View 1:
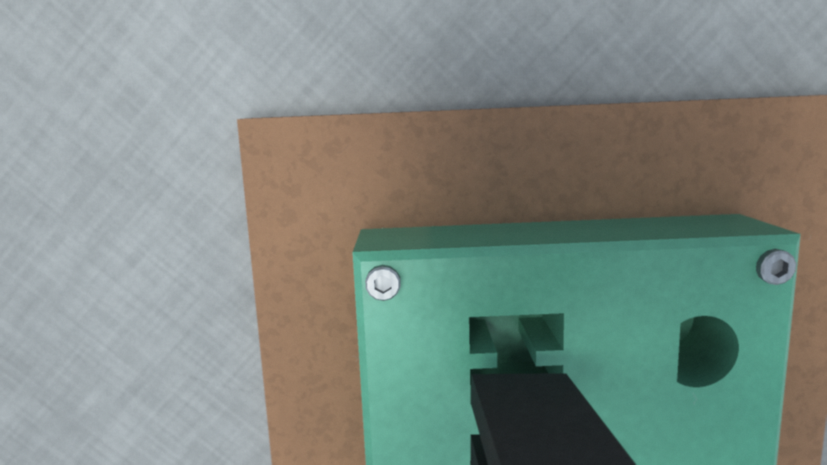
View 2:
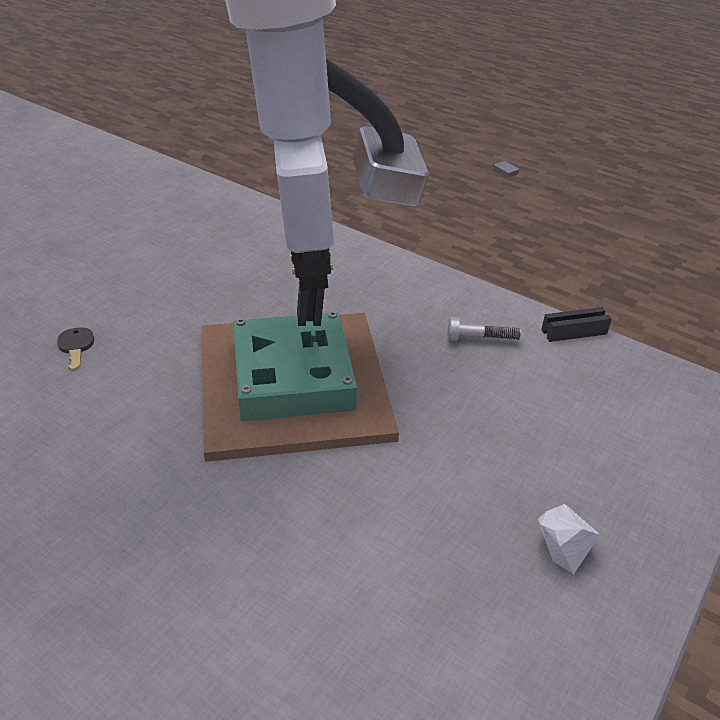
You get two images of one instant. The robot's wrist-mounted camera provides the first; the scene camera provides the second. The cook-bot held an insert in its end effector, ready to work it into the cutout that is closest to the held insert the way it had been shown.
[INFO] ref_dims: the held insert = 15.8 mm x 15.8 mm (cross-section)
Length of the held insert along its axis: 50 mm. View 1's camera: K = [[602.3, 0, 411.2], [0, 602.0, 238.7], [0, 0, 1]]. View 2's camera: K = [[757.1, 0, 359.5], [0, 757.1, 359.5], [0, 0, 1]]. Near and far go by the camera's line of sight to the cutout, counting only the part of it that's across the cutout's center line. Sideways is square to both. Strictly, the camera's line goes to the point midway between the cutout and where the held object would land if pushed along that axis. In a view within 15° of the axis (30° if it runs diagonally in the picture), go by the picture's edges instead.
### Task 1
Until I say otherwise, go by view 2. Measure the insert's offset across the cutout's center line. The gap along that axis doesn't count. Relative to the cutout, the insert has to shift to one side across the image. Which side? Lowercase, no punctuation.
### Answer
right
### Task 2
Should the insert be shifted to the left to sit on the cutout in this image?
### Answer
No
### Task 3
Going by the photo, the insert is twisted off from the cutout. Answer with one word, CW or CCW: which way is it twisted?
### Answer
CW
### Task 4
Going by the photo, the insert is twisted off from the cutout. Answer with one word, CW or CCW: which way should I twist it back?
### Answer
CCW
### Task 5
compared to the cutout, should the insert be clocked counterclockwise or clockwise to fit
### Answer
counterclockwise
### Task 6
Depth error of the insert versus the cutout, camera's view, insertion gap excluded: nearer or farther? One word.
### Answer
farther
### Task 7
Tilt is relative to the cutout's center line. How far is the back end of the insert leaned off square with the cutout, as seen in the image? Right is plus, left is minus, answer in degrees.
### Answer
5°
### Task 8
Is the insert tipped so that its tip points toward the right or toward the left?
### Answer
Its tip points toward the left.
